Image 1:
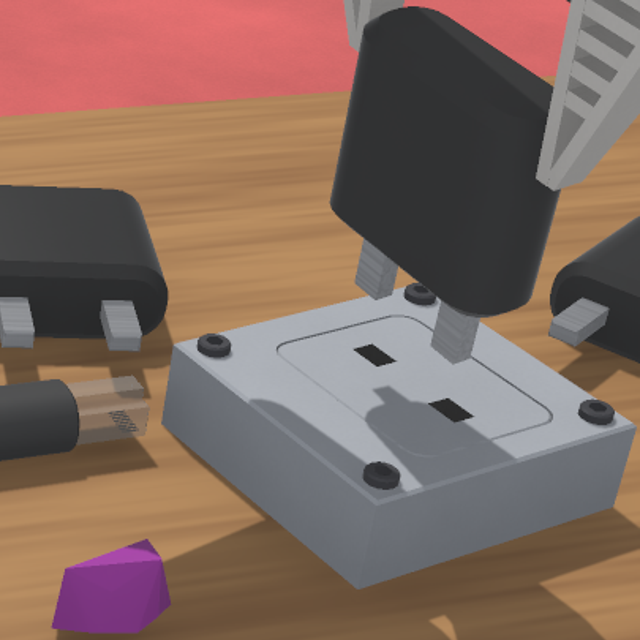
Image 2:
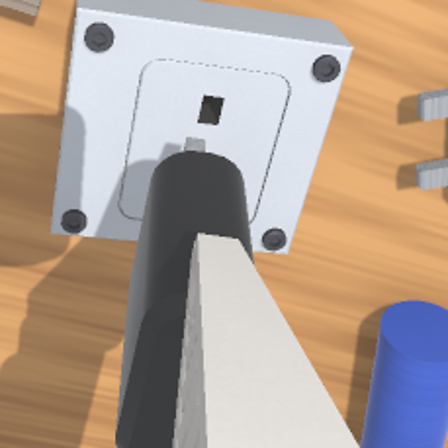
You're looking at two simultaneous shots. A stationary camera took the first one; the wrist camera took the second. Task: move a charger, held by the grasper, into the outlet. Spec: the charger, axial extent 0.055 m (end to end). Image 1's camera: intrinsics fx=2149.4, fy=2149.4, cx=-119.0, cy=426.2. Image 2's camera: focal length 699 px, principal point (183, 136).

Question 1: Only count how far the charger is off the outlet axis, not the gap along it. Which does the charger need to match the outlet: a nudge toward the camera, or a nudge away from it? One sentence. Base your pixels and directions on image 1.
It needs a nudge away from the camera.
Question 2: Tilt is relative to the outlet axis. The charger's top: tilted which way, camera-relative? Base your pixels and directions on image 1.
Toward the camera.
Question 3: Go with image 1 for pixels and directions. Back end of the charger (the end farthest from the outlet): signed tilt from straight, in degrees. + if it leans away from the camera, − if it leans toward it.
-7.2°
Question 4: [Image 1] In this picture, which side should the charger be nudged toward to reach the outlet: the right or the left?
It should be nudged toward the right.
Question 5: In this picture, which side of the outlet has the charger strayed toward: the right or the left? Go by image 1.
It has strayed toward the left.
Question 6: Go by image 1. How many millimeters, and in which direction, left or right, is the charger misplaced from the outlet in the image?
3 mm, left
